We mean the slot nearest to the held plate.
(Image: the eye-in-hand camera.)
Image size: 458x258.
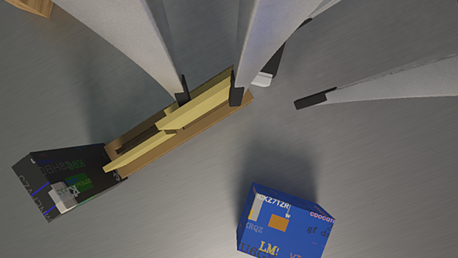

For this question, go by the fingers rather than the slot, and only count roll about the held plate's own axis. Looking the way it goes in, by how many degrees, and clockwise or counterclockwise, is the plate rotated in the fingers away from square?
It's rotated 26° counterclockwise away from square.
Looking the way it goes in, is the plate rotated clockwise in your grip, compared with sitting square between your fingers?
No
